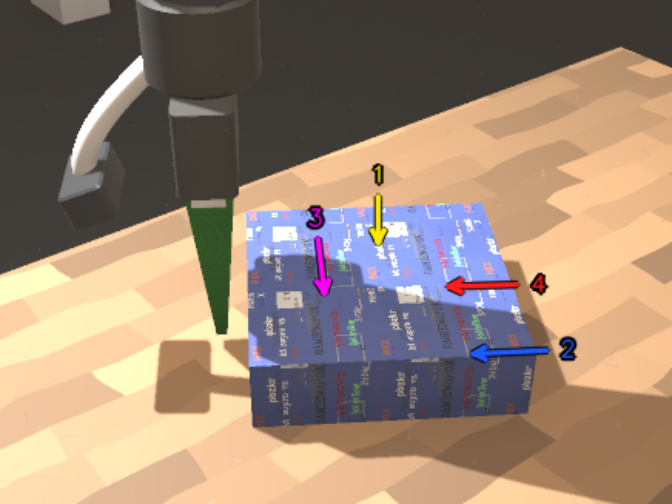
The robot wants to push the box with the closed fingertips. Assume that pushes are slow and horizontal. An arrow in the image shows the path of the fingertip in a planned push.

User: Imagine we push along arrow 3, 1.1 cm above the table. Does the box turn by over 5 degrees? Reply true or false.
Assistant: true
